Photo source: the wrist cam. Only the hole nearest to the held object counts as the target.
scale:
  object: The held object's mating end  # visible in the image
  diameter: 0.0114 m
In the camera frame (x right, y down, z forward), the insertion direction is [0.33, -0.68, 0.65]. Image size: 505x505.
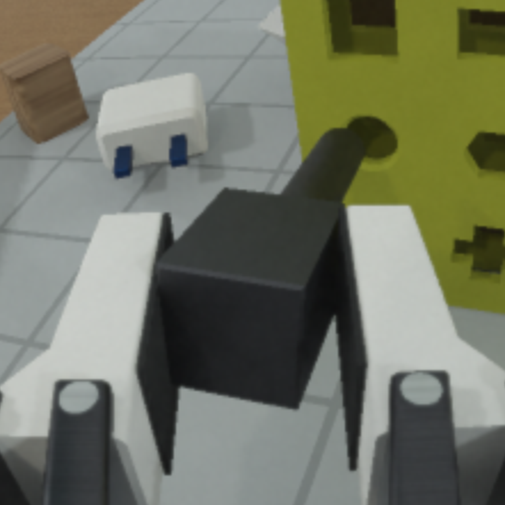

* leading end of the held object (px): (340, 150)
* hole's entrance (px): (368, 143)
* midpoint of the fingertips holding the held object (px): (257, 267)
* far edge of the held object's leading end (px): (330, 170)
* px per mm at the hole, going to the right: 4.0
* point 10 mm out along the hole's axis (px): (358, 165)
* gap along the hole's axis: 11.5 mm
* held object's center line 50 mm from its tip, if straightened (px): (265, 292)
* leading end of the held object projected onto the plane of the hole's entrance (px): (353, 126)
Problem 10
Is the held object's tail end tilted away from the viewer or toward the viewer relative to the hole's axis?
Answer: toward
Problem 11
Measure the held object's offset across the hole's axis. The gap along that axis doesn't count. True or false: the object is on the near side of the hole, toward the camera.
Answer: True
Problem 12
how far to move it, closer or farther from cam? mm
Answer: farther, 2.7 mm
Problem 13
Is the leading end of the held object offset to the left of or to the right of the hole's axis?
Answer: left
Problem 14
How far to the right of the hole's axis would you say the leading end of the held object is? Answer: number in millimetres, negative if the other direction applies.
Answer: -5.4
